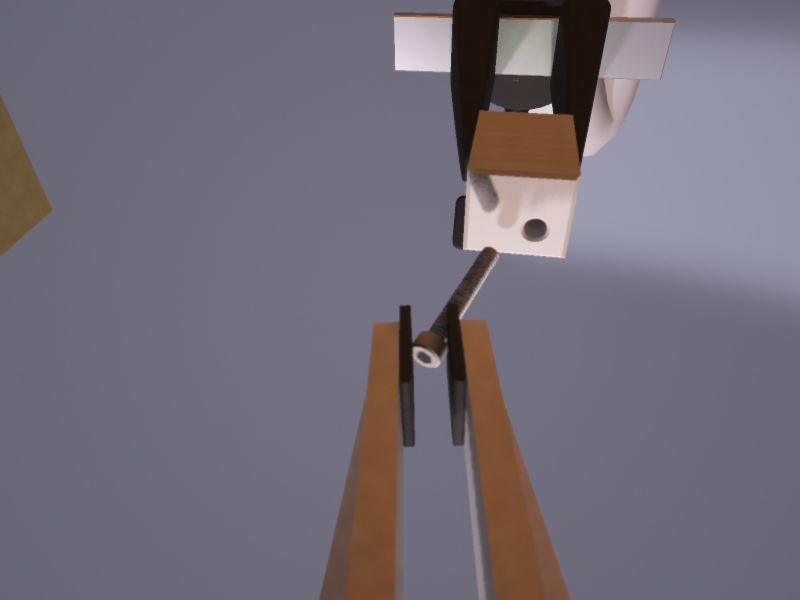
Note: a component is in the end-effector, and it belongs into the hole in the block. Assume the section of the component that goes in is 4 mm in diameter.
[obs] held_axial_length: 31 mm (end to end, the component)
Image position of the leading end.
[490, 253]

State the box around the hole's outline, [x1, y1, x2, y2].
[523, 219, 547, 239]

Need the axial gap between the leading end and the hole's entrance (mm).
7 mm

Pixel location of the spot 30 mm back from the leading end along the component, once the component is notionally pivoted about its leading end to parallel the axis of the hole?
[480, 349]

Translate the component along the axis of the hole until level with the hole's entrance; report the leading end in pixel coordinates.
[492, 236]

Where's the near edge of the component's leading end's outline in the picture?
[490, 246]

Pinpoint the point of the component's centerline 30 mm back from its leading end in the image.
[425, 355]

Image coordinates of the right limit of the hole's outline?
[547, 230]

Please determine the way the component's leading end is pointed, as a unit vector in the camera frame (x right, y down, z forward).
[0.49, -0.67, 0.56]

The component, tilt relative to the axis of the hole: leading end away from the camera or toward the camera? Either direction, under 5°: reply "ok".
Toward

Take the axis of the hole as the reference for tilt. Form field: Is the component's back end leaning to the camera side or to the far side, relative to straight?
The back end leans 9° to the far side.

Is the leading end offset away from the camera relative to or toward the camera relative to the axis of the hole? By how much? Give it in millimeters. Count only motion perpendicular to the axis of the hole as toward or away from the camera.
Away, 2 mm

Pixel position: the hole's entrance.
[535, 229]

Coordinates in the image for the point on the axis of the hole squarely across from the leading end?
[535, 246]

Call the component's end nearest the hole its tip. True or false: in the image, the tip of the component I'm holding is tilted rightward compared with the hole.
True

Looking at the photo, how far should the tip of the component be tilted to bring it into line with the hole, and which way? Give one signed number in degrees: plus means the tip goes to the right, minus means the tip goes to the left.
-20°
